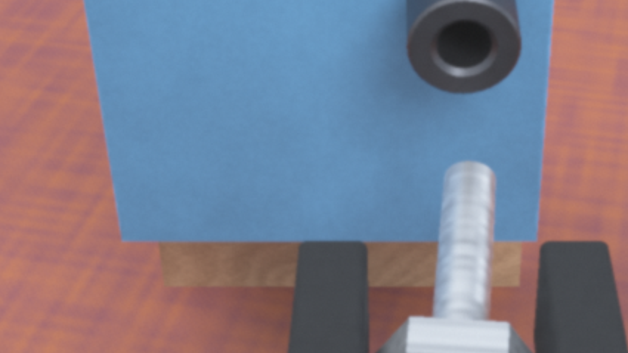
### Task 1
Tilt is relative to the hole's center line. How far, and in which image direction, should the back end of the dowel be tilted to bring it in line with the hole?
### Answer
5° to the right
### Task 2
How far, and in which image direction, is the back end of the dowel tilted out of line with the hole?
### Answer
5° to the left
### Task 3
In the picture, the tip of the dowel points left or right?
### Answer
right
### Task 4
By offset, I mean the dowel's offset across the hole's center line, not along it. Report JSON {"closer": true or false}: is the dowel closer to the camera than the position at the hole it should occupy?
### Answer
{"closer": false}
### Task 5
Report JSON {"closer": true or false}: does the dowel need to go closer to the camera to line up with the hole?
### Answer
{"closer": true}
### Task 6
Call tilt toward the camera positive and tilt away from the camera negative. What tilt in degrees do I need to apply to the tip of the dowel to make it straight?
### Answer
-7°
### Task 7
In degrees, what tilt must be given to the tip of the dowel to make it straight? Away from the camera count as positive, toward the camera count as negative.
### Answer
+7°
